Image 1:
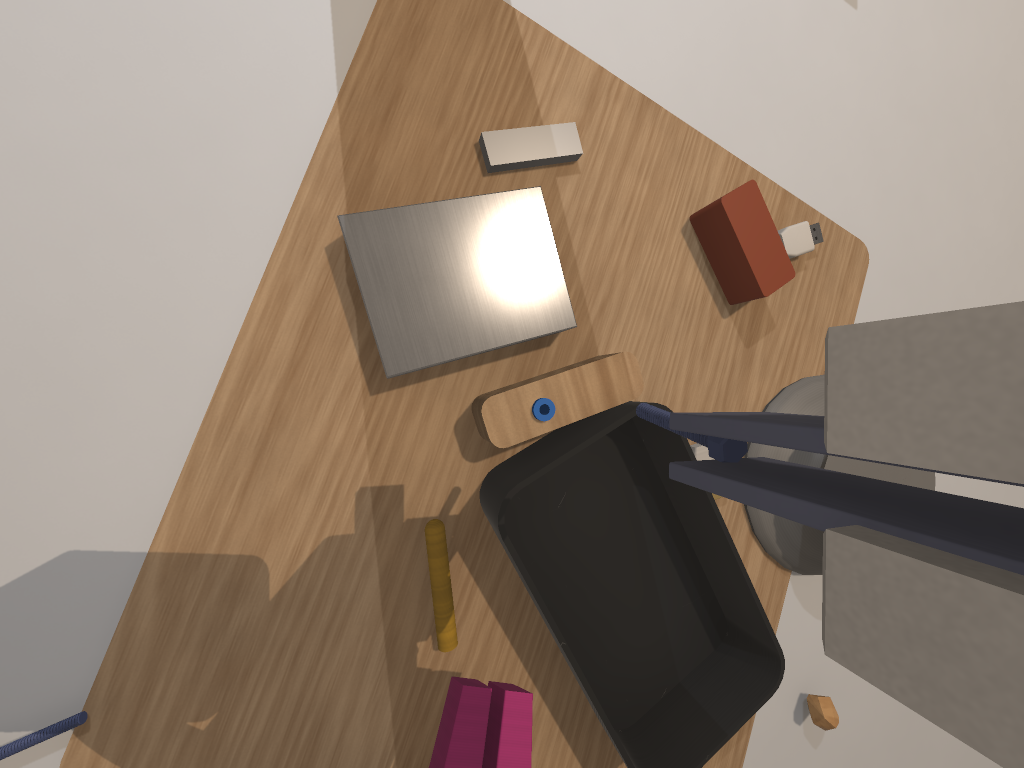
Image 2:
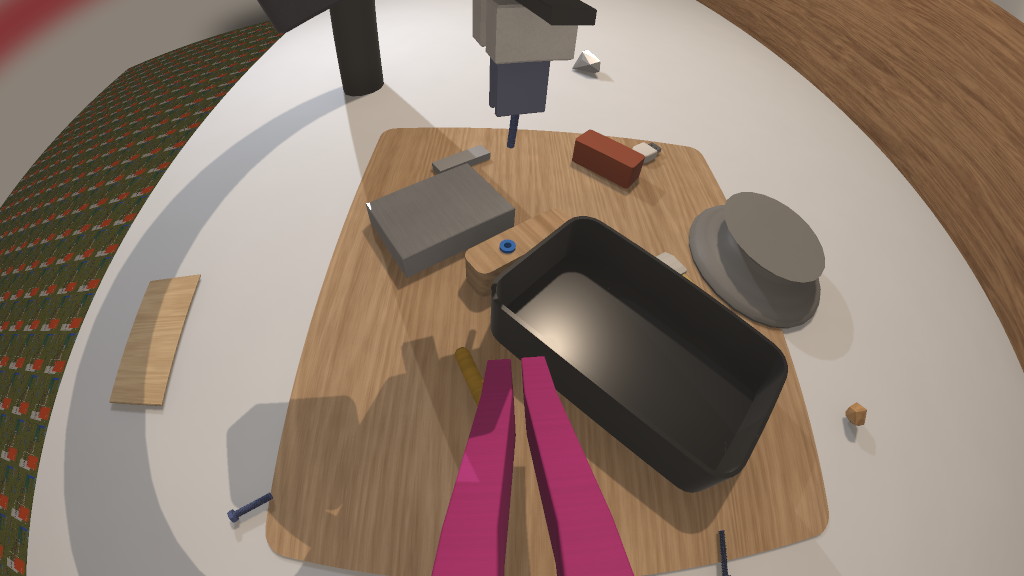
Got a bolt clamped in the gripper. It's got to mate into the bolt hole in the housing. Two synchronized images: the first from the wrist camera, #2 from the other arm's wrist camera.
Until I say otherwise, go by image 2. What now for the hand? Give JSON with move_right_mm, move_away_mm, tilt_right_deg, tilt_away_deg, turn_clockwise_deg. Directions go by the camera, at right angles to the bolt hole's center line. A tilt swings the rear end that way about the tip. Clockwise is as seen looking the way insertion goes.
{"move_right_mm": 1.6, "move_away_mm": -3.7, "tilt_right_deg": -4, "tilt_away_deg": 10, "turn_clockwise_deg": 0}
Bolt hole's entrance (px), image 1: (544, 409)
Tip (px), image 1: (642, 410)
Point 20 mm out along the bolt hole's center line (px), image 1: (564, 412)
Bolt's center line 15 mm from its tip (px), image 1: (683, 426)
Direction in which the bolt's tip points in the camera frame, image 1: [-0.29, -0.19, 0.94]
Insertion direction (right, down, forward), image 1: [-0.30, 0.00, 0.95]
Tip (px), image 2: (510, 146)
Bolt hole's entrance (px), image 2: (507, 245)
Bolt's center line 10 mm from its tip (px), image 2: (512, 131)
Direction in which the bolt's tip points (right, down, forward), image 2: [-0.10, 0.43, 0.90]
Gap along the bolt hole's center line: 68.6 mm
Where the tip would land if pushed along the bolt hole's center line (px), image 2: (505, 240)
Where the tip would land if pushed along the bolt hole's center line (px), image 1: (544, 400)

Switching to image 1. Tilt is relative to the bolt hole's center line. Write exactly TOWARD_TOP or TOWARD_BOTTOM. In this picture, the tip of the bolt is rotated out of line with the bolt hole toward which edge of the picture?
TOWARD_TOP

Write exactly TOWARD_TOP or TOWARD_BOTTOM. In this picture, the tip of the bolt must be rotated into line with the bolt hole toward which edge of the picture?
TOWARD_BOTTOM
